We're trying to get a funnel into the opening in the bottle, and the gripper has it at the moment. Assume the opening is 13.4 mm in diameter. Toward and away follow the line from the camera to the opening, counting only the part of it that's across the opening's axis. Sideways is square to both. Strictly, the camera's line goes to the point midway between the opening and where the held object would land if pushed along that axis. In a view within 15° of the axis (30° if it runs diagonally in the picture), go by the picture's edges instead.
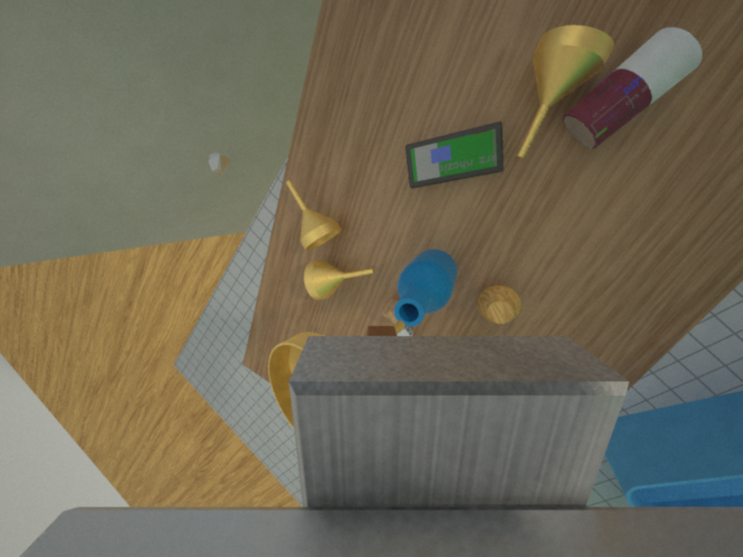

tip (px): (401, 325)
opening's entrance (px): (408, 312)
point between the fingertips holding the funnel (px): (380, 339)
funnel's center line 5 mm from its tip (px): (396, 328)
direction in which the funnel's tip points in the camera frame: [0.59, -0.25, 0.77]
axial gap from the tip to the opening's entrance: 23.6 mm
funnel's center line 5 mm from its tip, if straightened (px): (398, 328)
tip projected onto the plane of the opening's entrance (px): (410, 309)
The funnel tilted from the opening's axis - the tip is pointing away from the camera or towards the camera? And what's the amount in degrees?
Unclear from this view: somewhere between 17° towards and 12° away. A closer look or another angle would help.
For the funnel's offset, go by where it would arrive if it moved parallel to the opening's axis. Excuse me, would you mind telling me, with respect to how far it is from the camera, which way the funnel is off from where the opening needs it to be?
Too near the camera
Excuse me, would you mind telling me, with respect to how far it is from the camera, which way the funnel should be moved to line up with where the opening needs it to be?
Farther from the camera
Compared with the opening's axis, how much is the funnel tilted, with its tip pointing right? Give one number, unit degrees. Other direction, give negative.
+13
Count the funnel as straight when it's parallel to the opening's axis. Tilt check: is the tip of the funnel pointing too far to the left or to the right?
right
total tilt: 16°
